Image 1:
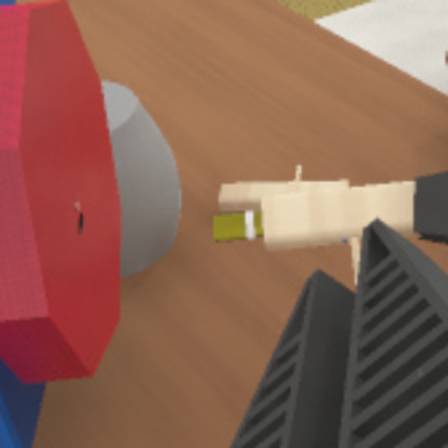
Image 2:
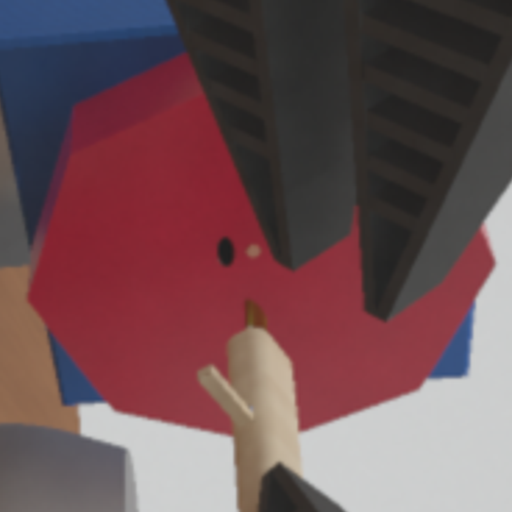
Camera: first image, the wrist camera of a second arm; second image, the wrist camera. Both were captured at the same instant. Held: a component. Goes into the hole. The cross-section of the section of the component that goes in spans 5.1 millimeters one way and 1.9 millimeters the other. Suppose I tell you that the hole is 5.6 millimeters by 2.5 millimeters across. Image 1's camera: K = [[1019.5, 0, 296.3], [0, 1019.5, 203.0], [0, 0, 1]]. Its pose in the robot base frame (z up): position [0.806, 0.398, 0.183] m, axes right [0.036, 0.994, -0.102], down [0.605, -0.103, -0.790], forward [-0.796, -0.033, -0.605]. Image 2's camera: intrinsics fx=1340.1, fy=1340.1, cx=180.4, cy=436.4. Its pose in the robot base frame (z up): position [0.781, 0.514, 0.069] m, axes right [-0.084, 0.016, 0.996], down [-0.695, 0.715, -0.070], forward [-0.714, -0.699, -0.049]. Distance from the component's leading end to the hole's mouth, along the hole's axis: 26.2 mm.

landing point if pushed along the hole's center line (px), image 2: (245, 195)
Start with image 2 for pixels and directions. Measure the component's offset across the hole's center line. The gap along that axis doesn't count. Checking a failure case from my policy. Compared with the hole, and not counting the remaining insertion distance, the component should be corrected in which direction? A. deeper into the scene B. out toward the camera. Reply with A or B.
A
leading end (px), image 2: (255, 310)
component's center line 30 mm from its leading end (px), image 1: (382, 211)
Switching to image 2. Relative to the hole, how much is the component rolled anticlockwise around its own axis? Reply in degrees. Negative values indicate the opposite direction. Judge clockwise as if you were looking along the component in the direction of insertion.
+28
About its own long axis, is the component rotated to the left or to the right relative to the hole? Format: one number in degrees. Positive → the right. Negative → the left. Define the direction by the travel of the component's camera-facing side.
-28
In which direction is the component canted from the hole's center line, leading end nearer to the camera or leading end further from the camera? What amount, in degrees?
0°
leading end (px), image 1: (214, 229)
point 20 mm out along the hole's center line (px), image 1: (185, 212)
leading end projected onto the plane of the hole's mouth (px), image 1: (68, 244)
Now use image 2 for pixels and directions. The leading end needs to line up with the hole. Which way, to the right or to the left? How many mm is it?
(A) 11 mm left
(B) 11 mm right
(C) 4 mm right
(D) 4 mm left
D
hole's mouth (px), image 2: (225, 252)
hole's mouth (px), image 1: (80, 223)
